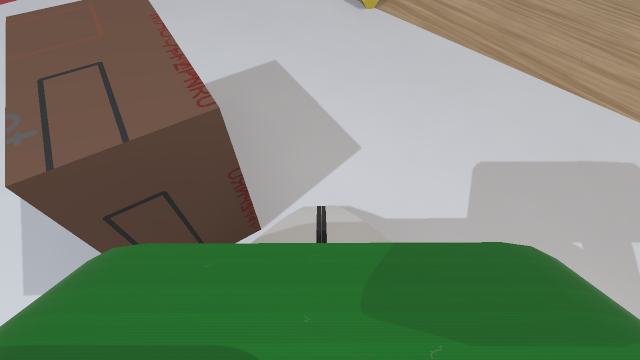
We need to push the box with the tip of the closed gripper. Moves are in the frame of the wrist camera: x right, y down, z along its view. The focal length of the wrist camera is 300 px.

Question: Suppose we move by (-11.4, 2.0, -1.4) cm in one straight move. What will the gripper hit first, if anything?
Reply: The box

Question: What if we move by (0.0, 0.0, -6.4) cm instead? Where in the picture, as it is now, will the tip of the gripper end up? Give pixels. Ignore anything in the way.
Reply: (322, 239)
